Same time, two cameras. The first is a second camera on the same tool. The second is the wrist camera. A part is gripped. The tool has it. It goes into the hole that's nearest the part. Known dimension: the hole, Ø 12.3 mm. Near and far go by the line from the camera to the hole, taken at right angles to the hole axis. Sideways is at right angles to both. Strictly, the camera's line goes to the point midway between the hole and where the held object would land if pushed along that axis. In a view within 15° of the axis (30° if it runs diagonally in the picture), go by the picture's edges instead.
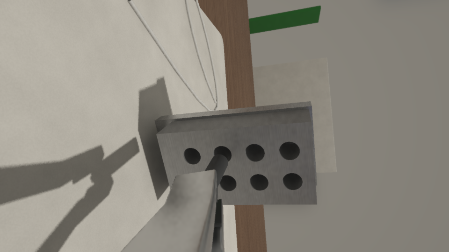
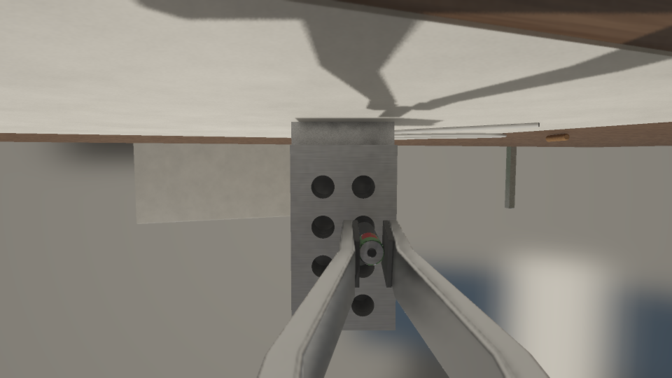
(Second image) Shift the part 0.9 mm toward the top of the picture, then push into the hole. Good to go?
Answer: Yes. It's already straight, so go ahead.
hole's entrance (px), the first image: (222, 154)
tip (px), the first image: (220, 161)
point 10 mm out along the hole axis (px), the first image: (218, 161)
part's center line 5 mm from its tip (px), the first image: (218, 165)
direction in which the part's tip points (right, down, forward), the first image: [0.22, -0.34, 0.91]
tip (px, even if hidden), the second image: (364, 232)
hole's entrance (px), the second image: (363, 227)
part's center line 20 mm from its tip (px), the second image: (367, 240)
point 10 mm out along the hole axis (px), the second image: (364, 230)
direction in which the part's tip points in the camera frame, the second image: [0.00, -0.08, 1.00]
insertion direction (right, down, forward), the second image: [0.00, -0.08, 1.00]
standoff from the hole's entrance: 9.9 mm
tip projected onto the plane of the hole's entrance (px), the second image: (362, 228)
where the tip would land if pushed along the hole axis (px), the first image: (223, 154)
